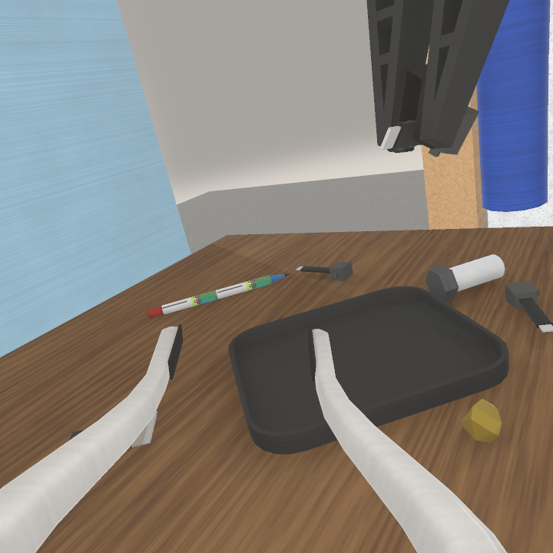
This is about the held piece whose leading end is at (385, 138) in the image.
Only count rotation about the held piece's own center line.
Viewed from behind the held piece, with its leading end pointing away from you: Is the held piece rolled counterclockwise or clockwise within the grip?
counterclockwise
